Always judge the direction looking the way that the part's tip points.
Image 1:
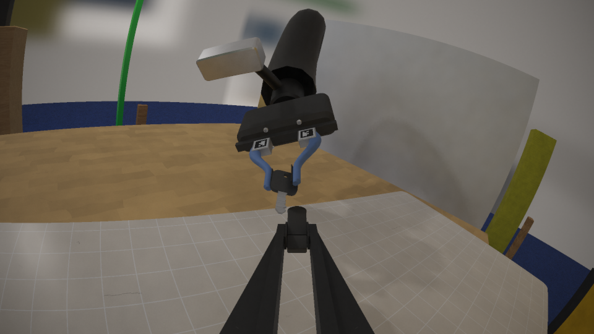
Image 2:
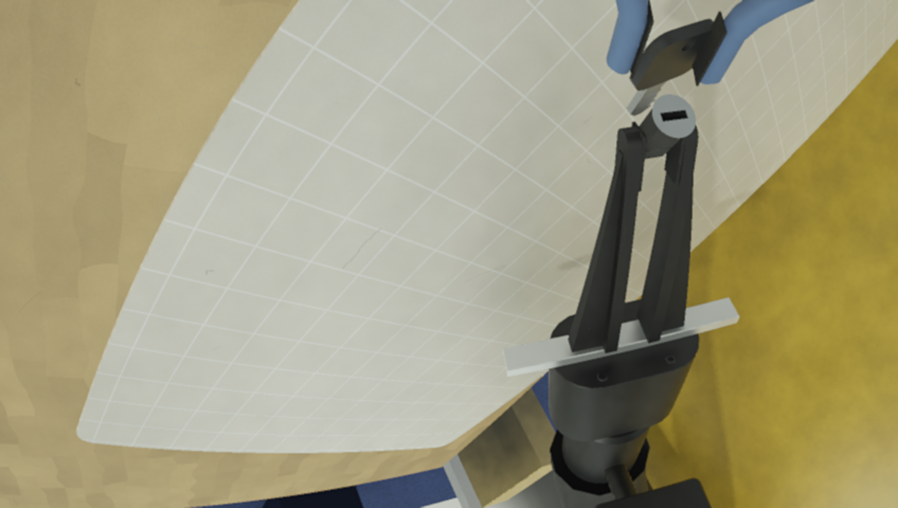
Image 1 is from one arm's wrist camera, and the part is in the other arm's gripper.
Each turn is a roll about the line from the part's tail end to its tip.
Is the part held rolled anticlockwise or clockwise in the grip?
anticlockwise

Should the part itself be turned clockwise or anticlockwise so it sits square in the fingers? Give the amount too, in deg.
clockwise, 30.2°
